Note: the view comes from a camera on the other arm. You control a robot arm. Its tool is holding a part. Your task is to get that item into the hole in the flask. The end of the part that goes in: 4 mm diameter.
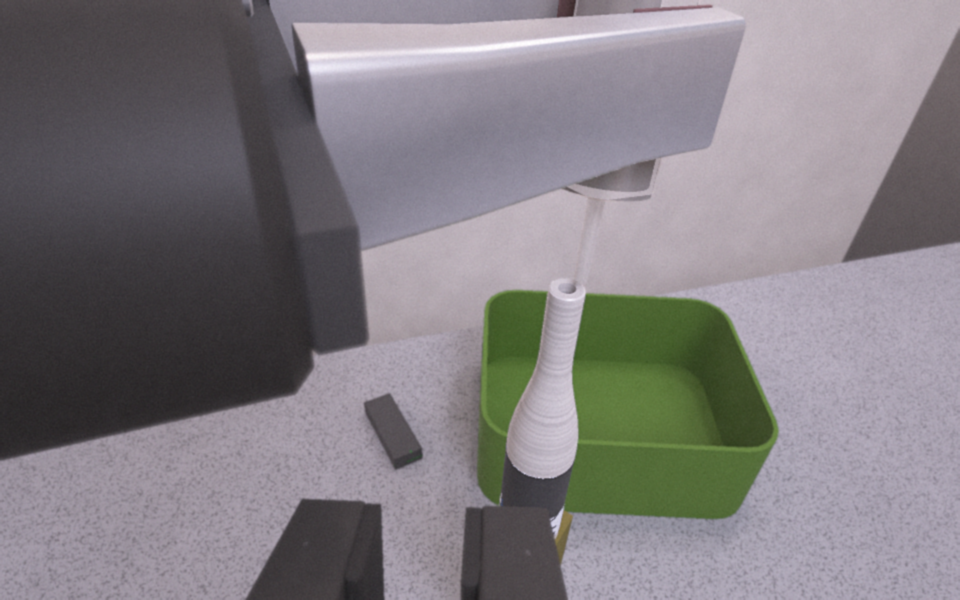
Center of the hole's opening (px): (567, 288)
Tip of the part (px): (579, 282)
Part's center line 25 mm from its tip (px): (600, 179)
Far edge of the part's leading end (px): (580, 279)
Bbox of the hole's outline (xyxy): [558, 282, 576, 294]
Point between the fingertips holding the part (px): (654, 49)
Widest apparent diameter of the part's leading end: 13 px
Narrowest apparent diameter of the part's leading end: 5 px
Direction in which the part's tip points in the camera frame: [-0.11, 0.90, 0.42]
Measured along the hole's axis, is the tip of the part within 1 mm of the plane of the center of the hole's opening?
Yes
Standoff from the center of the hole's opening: 0.5 mm
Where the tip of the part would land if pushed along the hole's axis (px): (579, 284)
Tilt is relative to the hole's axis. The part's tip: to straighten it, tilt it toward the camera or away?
Away, by 14°.
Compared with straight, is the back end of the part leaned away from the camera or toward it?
Away from the camera
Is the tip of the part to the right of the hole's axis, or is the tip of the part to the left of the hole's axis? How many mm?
2.7 mm right
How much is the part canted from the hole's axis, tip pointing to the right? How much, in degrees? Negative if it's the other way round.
-1
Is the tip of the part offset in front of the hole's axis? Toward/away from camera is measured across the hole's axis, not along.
No
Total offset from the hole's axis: 3.6 mm
